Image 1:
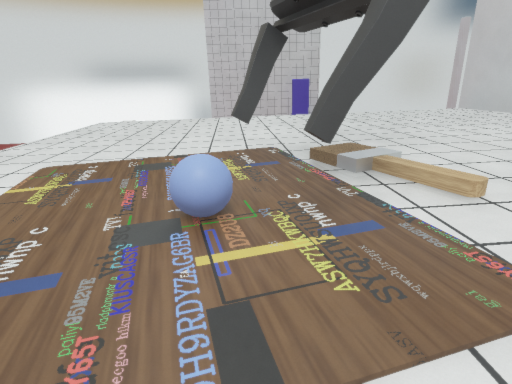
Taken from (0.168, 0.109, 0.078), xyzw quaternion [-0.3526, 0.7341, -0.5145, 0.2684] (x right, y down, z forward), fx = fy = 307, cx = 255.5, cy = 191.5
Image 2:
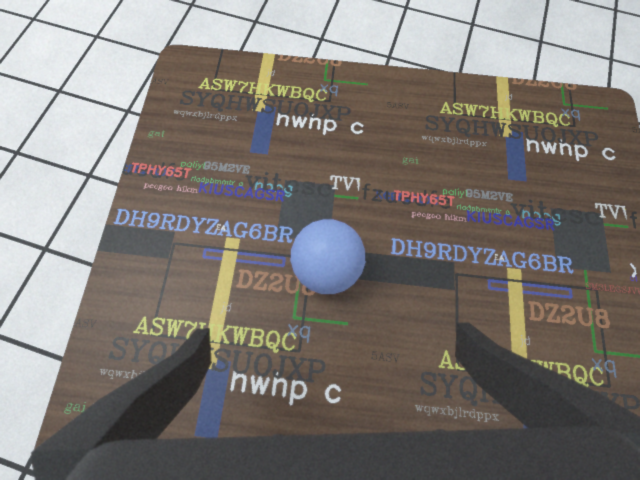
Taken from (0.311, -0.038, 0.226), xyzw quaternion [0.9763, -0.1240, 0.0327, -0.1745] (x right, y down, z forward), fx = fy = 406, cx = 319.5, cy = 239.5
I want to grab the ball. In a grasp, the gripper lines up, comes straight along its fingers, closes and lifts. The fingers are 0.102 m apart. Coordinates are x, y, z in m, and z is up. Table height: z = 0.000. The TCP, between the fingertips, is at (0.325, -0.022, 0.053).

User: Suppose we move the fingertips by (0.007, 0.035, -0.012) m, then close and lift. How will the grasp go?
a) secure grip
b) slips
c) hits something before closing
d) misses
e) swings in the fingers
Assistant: d

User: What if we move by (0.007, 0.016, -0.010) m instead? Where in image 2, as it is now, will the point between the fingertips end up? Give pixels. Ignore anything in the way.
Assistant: (338, 305)

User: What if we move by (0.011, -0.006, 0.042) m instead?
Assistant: (378, 337)

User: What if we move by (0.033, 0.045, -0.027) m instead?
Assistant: (369, 246)
